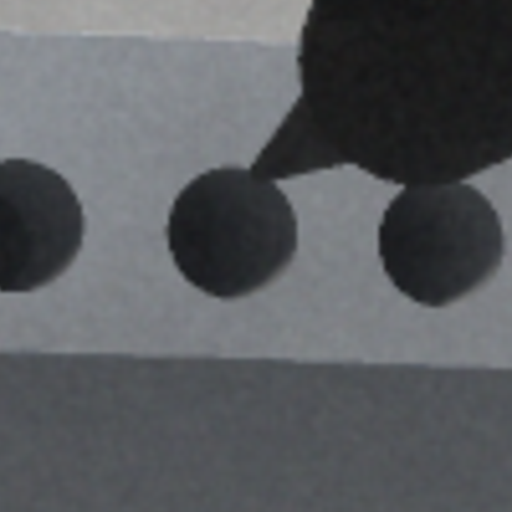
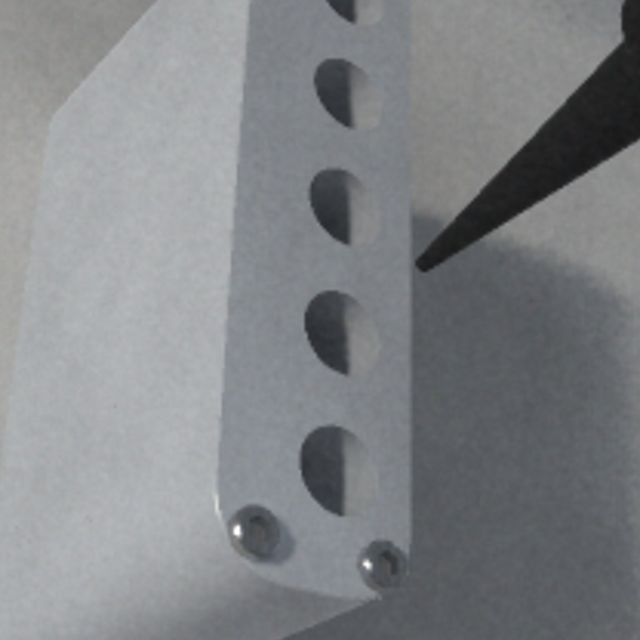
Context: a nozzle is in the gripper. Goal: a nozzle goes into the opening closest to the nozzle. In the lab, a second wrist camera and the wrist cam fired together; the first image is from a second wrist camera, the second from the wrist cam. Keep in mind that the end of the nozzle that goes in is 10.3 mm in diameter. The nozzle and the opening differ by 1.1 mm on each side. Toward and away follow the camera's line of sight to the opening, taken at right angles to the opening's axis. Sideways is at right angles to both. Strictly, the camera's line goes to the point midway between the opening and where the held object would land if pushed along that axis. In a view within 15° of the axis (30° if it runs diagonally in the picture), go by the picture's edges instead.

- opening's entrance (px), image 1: (232, 233)
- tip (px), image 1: (262, 171)
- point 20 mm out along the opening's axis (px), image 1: (276, 223)
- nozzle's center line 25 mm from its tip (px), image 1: (332, 123)
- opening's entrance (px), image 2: (342, 332)
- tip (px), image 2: (422, 264)
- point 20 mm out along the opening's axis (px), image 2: (433, 271)
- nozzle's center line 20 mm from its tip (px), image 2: (518, 186)
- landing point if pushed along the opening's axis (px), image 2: (316, 336)
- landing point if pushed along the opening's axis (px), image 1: (212, 187)
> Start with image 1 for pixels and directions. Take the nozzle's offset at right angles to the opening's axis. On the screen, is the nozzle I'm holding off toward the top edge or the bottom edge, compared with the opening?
top
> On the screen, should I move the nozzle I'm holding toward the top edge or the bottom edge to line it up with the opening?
bottom
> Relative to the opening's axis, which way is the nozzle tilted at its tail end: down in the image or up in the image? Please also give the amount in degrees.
5° up
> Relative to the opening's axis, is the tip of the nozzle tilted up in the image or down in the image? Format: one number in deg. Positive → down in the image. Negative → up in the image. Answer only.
5
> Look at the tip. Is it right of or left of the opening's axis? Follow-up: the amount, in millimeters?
1.9 mm left
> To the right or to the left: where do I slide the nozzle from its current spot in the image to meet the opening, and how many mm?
To the right, 1.9 mm
